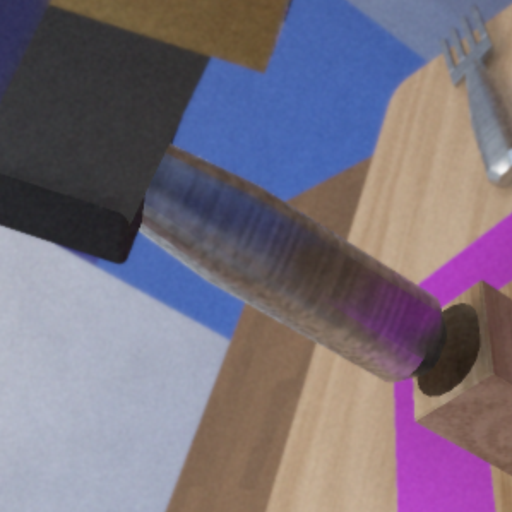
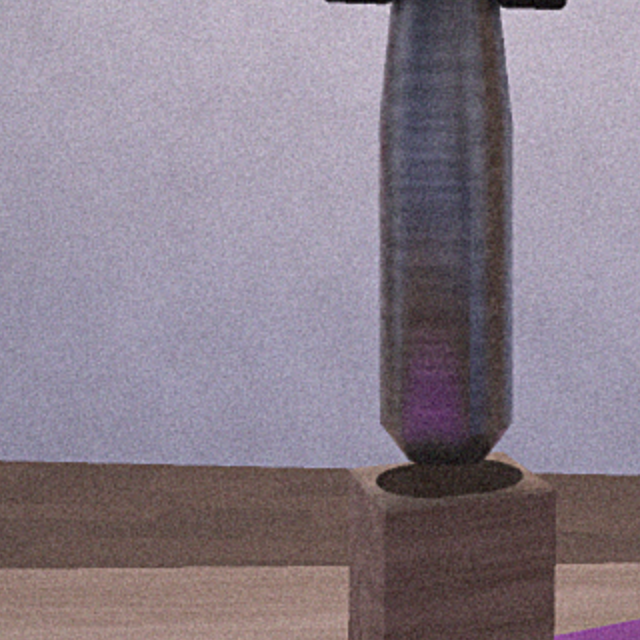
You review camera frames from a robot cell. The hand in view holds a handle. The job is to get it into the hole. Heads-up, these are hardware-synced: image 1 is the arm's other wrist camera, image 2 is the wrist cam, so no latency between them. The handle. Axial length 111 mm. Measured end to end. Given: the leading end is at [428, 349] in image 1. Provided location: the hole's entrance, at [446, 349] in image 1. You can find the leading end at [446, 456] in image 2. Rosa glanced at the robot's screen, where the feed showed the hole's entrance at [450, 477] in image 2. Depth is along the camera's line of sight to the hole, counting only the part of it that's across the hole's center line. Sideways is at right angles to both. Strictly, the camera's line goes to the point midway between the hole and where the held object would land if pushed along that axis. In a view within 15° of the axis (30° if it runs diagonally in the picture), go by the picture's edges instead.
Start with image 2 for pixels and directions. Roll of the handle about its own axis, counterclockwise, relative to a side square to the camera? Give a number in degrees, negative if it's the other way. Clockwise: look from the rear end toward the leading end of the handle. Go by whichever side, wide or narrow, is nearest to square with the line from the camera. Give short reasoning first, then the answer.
Across its leading end, its midline runs from [408, 454] to [485, 457]
Square to the camera, that would run from [406, 457] to [486, 455]
So it's rolled about 12° clockwise
=> -12

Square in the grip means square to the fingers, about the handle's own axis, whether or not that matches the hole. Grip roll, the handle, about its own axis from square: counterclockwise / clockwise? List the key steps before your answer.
Across its leading end, its midline runs from [408, 454] to [485, 457]
Square in the fingers, that would run from [406, 457] to [486, 455]
So it's rolled about 13° clockwise
=> clockwise

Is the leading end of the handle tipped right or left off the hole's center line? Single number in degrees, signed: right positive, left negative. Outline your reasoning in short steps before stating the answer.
Leading end at [446, 456]
30 mm back along its center line: [446, 186]
If it were straight, that would be at [449, 185]
The difference has a component of 3.3 px left
At about 9.18 px/mm, that's 3.3 / 9.18 = 0.4 mm
Its rear end leans asin(0.4 / 30) = 1° that way, so its leading end points right
=> 1

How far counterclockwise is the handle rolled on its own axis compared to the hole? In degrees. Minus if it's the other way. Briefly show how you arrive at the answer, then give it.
Across its leading end, its midline runs from [408, 454] to [485, 457]
Matched to the hole, that would run from [408, 461] to [483, 451]
So it's rolled about 31° clockwise
=> -31

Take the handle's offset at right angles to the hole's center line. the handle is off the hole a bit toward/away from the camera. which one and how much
away, 2.0 mm
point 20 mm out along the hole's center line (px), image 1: [344, 286]
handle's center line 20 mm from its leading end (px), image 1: [326, 288]
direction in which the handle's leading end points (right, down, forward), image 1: [0.83, 0.42, 0.36]
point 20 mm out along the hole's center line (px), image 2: [452, 294]
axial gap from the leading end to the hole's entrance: 1.7 mm
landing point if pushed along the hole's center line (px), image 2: [446, 471]
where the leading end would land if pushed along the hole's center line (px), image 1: [436, 354]

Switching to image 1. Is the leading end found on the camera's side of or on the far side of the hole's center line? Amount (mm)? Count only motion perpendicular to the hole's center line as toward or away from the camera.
1.4 mm to the far side
